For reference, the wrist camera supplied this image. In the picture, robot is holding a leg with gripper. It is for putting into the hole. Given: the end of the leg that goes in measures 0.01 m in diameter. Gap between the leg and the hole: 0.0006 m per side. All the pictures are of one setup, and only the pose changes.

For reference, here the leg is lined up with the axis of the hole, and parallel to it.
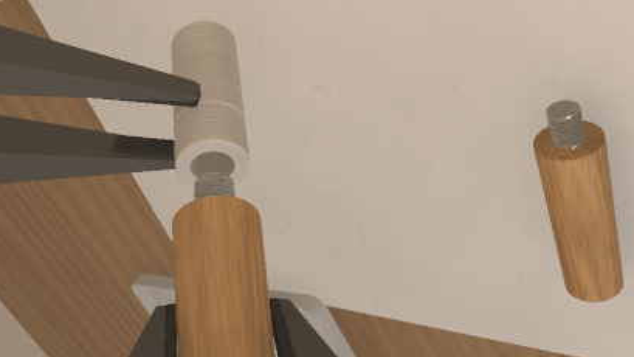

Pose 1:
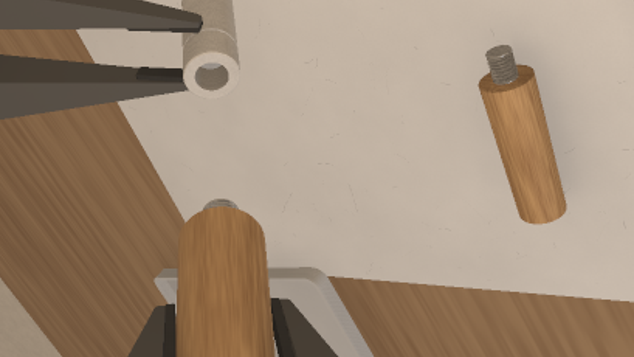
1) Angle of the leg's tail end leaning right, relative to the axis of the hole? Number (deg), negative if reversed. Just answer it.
-1
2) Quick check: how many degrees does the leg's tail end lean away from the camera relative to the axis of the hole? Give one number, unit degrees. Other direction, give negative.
-11
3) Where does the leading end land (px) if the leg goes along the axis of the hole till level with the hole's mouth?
[210, 57]
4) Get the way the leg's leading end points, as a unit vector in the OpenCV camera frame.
[-0.01, -0.51, 0.86]
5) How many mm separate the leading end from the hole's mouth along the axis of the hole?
68.7 mm

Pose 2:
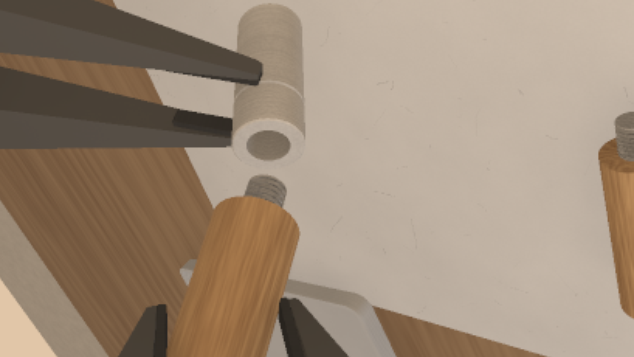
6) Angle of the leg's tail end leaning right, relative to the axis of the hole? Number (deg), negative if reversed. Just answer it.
-13
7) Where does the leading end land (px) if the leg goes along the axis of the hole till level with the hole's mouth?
[268, 150]
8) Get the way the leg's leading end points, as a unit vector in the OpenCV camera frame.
[0.27, -0.72, 0.64]
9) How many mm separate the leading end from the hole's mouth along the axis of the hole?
12.3 mm

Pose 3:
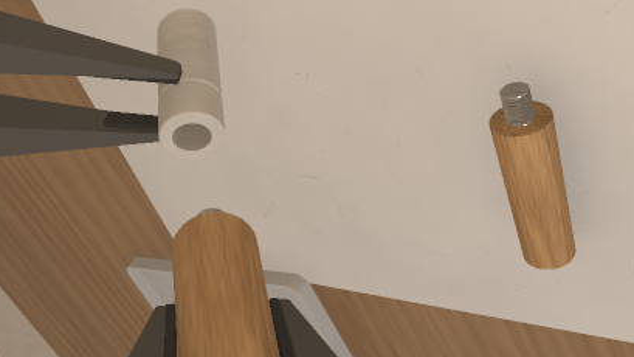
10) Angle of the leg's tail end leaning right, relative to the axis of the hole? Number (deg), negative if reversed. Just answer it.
1
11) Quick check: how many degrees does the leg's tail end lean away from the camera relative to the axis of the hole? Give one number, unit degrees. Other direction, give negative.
-22
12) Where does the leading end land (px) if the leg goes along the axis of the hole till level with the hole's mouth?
[205, 138]
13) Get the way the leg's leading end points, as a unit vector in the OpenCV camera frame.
[-0.07, -0.43, 0.90]
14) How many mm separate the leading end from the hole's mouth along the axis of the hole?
30.0 mm

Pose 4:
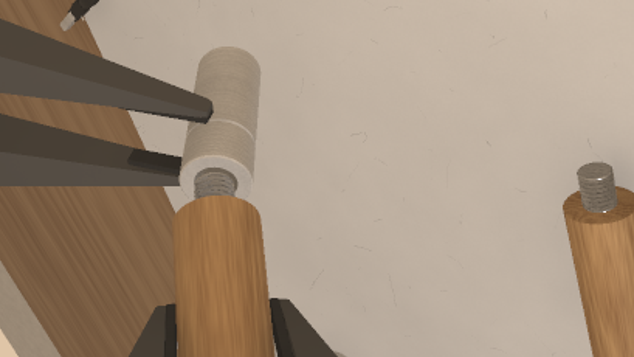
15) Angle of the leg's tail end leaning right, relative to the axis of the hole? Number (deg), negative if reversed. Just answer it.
9
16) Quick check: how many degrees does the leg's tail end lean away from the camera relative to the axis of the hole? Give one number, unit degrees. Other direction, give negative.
4
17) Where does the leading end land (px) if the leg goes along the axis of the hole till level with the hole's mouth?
[215, 172]
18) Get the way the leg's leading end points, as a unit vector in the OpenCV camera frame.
[-0.06, -0.74, 0.67]
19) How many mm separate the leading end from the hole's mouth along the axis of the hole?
4.3 mm

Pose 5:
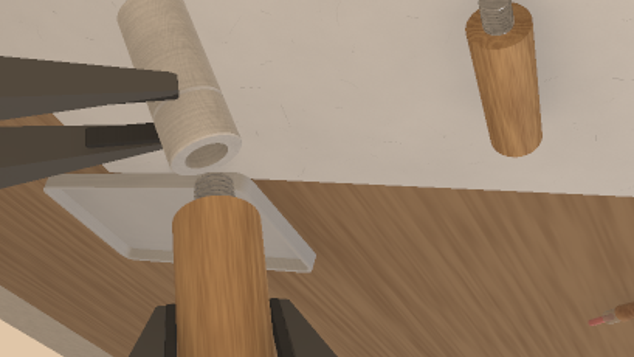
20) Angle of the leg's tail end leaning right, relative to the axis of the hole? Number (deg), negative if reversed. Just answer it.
-13
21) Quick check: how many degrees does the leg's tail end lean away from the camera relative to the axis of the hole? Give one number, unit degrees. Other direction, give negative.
-17
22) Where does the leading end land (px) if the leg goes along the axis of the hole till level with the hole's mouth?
[205, 163]
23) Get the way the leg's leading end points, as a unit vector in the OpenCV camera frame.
[-0.06, -0.74, 0.67]
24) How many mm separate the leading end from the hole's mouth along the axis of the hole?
6.0 mm
